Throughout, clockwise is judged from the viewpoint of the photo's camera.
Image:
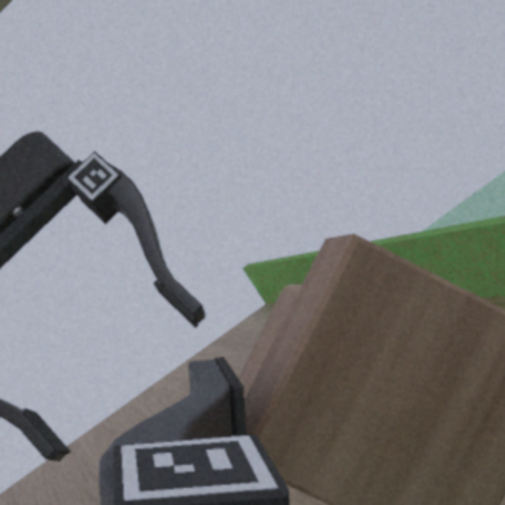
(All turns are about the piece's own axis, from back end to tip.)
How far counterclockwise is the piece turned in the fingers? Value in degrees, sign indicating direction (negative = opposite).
-31
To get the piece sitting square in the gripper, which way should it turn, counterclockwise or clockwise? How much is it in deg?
Counterclockwise, 31 degrees
